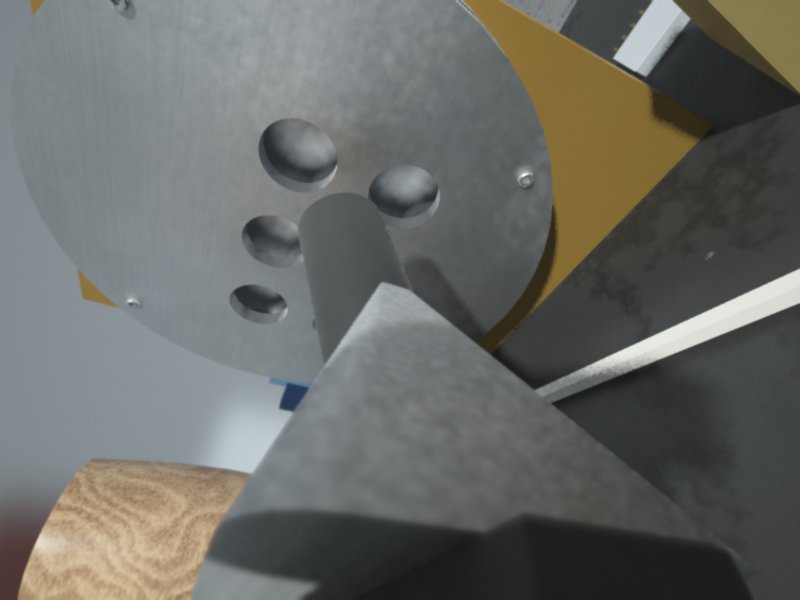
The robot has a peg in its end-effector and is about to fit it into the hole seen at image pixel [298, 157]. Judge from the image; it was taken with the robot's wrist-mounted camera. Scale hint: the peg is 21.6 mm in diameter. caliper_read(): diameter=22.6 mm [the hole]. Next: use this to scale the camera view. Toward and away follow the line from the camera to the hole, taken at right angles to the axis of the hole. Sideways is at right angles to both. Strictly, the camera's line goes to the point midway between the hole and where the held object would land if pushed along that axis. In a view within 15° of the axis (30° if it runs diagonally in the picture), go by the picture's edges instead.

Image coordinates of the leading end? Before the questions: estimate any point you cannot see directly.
(339, 224)

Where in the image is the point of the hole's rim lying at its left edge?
(258, 143)

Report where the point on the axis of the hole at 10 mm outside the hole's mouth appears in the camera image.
(291, 174)

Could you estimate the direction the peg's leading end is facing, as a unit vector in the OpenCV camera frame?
[-0.28, -0.74, 0.61]

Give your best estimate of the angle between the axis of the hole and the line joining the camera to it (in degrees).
29

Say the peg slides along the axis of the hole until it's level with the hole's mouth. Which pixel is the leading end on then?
(348, 176)

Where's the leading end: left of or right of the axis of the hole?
right

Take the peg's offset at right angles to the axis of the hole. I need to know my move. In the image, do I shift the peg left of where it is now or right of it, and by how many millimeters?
Left of it, 15.3 mm

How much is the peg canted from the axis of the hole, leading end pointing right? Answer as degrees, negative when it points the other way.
-17

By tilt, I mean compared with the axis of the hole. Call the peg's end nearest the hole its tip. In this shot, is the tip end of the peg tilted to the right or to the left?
It's tilted to the left.

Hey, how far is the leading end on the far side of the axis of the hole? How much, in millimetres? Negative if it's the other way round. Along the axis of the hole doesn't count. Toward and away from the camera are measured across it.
0.2

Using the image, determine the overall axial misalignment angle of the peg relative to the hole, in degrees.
17
